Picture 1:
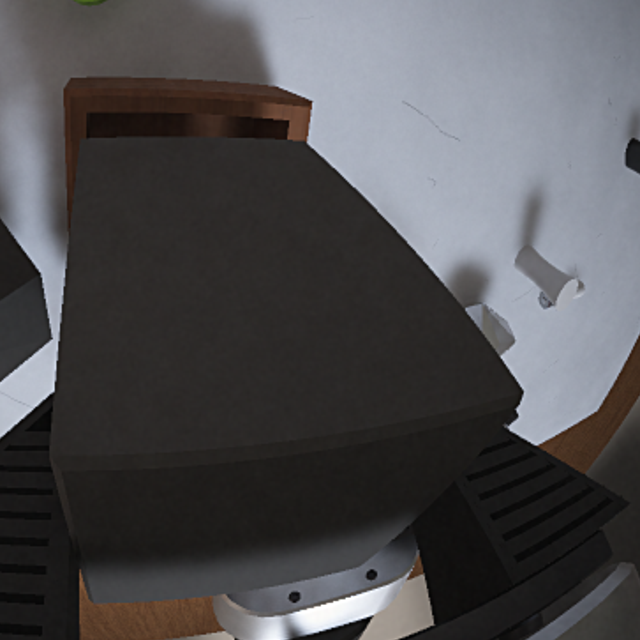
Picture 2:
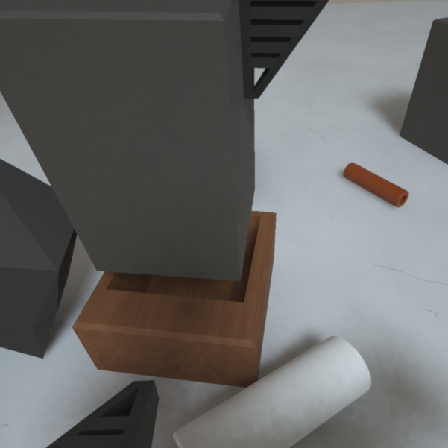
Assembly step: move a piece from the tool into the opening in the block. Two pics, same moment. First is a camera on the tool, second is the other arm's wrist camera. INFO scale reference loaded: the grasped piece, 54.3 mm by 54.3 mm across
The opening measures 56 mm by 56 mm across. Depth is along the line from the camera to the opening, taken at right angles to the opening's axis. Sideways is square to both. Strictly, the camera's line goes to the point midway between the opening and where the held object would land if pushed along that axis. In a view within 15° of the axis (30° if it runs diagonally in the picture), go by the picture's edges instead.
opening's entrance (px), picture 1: (185, 210)
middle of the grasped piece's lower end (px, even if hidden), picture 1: (190, 234)
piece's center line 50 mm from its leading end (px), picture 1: (234, 381)
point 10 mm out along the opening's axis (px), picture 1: (191, 224)
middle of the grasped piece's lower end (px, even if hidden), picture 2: (183, 227)
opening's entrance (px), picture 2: (191, 249)
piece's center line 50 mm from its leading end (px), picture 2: (157, 106)
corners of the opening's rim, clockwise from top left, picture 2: (150, 208), (260, 216), (244, 302), (106, 289)
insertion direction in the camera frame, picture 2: [0.01, 0.68, 0.73]
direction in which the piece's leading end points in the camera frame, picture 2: [0.02, 0.62, 0.79]
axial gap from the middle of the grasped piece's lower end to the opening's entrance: 13.2 mm
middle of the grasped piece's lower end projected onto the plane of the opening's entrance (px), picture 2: (188, 251)
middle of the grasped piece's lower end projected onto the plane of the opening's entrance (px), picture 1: (182, 214)

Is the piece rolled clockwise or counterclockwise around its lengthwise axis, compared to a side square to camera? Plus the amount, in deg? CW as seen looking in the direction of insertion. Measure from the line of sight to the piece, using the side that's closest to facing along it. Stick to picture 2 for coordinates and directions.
clockwise, 21 deg

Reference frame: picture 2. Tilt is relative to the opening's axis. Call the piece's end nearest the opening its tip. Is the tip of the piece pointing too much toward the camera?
No

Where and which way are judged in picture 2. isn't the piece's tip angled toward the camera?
no

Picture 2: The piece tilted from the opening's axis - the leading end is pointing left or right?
right

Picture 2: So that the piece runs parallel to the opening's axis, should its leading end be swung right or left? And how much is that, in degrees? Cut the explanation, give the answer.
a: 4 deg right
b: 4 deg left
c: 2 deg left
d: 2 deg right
c

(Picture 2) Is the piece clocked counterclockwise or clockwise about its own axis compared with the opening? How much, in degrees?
counterclockwise, 2 deg

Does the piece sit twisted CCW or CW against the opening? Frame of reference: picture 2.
It sits twisted 2° CCW.

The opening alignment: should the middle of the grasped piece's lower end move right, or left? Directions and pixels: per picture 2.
right

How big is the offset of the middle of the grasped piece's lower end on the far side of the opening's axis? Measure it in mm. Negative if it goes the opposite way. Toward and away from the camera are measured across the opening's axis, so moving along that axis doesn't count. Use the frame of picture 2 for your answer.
-1.1

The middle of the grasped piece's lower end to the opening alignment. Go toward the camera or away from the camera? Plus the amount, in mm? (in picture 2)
away, 1.1 mm
